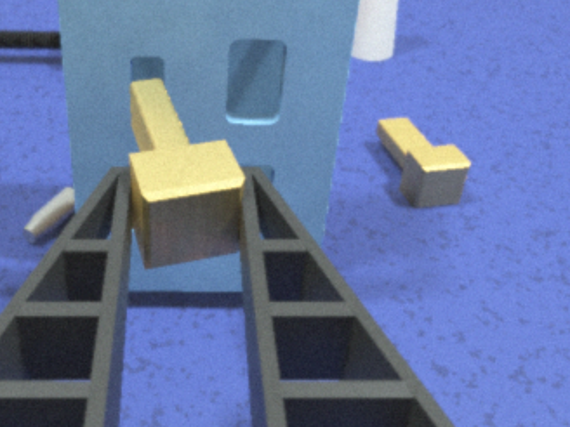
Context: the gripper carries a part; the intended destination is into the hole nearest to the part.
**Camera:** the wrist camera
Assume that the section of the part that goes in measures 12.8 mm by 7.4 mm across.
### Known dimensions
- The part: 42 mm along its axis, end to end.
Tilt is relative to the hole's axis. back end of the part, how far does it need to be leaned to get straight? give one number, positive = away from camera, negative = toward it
-2°
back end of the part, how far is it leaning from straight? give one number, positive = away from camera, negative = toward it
+2°
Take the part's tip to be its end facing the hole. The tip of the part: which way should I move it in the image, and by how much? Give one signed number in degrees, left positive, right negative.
-15°
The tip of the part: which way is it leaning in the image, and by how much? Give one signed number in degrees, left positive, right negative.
15°
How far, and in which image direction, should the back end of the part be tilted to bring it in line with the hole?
15° to the left
